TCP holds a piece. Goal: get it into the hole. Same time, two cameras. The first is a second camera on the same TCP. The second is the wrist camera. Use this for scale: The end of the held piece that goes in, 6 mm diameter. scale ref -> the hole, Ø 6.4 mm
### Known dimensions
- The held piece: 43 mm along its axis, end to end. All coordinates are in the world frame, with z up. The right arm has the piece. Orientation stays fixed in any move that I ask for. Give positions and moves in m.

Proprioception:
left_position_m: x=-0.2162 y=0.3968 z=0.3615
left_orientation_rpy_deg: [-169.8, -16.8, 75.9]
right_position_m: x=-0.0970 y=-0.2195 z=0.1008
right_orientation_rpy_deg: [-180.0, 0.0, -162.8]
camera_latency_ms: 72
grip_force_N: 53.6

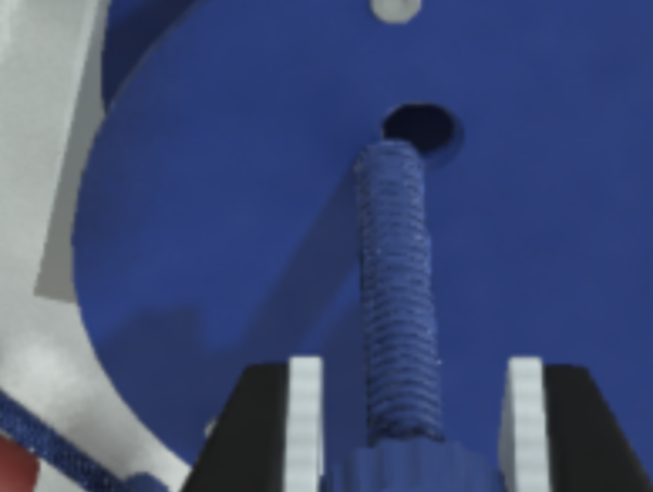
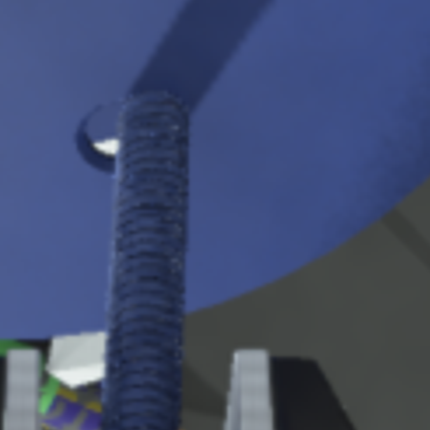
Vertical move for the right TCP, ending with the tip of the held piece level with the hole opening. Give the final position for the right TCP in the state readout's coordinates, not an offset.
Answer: x=-0.0970 y=-0.2195 z=0.1005
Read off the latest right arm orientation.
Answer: [-180.0, 0.0, -162.8]
